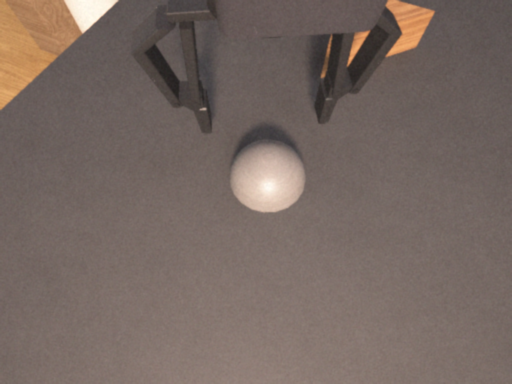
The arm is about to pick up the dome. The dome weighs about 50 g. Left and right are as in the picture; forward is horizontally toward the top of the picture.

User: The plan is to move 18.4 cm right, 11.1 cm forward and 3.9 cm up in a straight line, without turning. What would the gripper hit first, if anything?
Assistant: Nothing
